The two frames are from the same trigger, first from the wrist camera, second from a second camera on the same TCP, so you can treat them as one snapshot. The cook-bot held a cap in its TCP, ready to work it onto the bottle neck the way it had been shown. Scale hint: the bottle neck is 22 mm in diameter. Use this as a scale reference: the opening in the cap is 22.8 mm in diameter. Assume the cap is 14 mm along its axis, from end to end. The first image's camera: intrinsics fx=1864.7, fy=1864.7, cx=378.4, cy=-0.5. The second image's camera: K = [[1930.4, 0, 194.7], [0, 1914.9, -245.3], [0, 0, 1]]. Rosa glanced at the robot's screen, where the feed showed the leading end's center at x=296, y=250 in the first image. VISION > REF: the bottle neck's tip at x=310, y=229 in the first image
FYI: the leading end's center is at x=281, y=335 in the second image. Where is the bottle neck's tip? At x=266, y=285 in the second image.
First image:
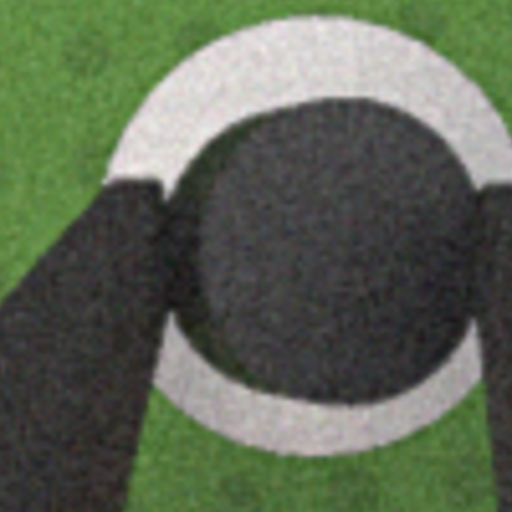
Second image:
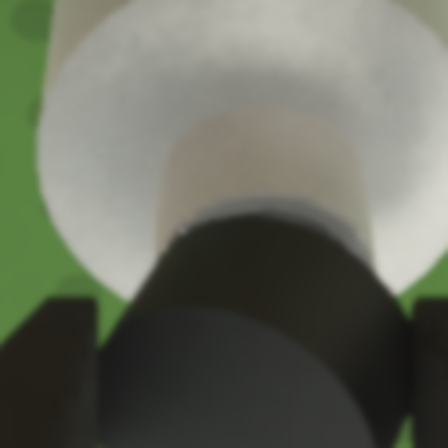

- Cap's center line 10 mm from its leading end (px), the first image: x=333, y=250
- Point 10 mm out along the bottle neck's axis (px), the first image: x=307, y=227
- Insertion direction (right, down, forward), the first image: [-0.01, 0.14, 0.99]
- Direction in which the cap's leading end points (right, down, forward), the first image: [-0.38, 0.12, 0.92]
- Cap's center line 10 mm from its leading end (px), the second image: x=244, y=405
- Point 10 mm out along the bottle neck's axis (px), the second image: x=269, y=354
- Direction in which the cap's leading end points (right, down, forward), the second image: [0.37, -0.37, 0.85]
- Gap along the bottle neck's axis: 10 mm
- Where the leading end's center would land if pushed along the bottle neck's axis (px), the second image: x=277, y=267
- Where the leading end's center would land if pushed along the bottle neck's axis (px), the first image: x=299, y=251

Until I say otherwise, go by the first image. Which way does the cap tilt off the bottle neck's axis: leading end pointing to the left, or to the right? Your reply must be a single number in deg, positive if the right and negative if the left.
-22
